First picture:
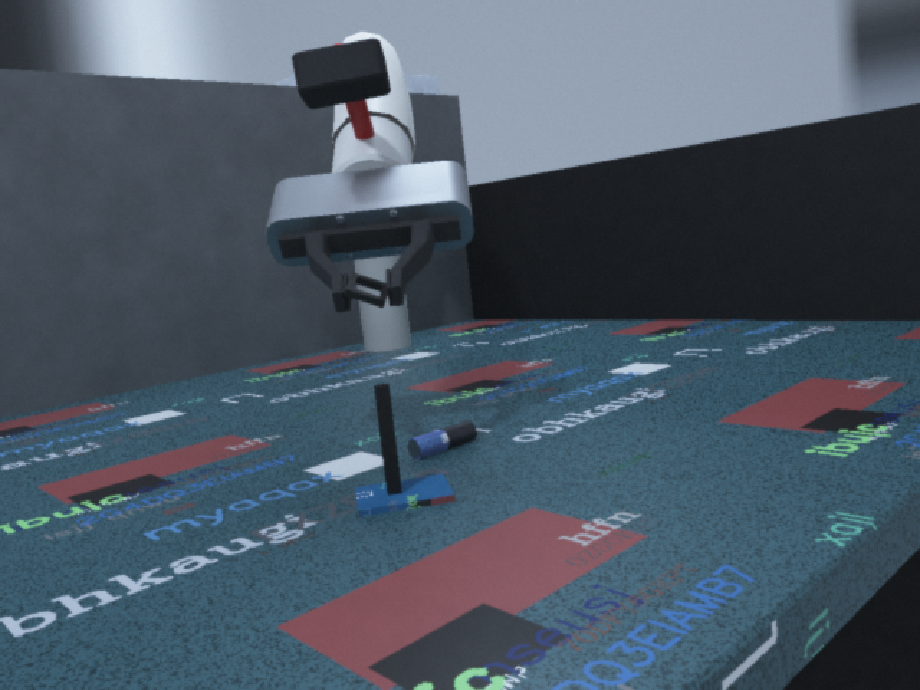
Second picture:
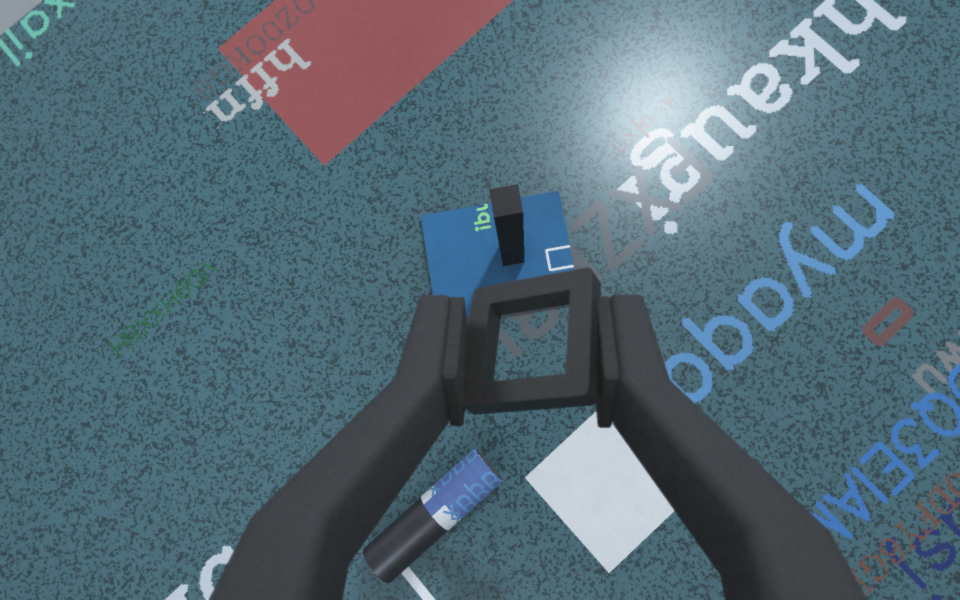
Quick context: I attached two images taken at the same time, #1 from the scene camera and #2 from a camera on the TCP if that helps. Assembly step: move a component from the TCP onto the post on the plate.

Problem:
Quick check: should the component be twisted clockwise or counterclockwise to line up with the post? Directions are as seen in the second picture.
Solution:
counterclockwise

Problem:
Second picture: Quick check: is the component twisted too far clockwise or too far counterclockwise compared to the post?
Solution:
clockwise

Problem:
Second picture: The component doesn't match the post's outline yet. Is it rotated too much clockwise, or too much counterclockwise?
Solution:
It's rotated too much clockwise.

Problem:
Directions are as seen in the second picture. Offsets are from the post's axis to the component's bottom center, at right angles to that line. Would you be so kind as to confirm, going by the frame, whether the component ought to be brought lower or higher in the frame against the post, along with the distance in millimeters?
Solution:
Higher, 43.7 mm

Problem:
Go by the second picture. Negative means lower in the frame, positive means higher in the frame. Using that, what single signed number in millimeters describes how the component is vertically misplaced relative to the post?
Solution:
-43.7 mm

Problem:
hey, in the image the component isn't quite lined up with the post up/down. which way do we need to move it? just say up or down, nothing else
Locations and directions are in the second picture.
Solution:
up

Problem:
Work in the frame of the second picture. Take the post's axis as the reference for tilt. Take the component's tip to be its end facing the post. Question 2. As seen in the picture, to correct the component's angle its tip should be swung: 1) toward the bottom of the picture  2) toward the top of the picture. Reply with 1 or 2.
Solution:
2

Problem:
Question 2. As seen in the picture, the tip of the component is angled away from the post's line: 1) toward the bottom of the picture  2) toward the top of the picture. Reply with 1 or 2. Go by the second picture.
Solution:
1

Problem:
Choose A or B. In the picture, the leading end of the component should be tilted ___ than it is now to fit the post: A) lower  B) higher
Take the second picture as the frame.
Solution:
B

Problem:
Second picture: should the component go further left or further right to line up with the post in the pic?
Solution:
further left

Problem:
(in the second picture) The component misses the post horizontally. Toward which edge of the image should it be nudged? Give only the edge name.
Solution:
left

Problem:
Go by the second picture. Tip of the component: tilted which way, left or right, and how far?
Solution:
25° to the right

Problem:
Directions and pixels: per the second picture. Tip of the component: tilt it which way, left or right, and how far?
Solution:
25° to the left
